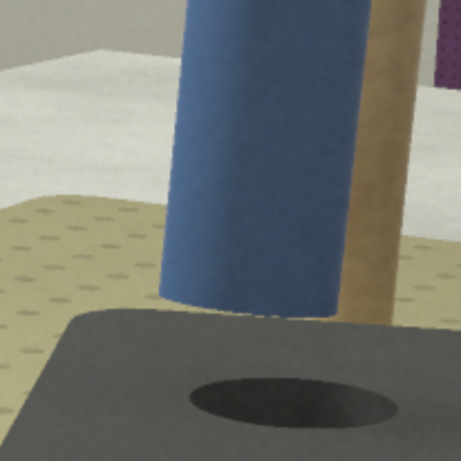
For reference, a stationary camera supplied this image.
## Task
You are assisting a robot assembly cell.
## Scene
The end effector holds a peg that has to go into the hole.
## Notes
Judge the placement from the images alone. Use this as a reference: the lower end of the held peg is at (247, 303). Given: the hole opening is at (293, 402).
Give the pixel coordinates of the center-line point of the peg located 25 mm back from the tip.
(272, 69)

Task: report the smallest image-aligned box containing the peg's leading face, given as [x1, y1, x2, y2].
[158, 289, 336, 318]

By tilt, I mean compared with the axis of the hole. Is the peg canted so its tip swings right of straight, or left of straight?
Left

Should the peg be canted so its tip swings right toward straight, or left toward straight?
Right

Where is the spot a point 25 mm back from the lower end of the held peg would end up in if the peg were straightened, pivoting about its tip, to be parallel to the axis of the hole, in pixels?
(260, 69)

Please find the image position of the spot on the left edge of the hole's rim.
(189, 396)

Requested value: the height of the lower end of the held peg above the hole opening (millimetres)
10 mm

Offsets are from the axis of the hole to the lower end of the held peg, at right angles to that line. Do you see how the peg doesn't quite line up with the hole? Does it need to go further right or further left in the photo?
It needs to go further right.

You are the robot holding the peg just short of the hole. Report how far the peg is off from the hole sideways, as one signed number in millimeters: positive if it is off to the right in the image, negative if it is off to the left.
-6 mm

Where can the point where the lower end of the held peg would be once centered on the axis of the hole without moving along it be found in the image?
(299, 307)

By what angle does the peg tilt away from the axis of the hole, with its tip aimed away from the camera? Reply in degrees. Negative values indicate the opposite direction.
-5

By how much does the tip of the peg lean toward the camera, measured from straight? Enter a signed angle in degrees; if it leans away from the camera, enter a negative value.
5°

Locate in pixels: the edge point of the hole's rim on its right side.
(398, 408)

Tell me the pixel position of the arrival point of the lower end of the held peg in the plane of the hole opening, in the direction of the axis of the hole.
(242, 398)

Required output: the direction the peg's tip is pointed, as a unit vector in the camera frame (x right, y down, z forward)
[-0.11, 0.97, 0.21]

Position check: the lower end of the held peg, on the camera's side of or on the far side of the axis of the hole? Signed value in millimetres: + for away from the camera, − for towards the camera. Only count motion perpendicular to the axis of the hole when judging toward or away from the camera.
0

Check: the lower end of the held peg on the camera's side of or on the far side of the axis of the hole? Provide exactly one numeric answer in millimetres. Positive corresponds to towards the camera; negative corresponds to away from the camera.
0

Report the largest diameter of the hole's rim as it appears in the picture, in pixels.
208 px

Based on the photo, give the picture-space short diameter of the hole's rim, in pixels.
50 px

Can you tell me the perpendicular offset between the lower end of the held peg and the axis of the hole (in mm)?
6 mm
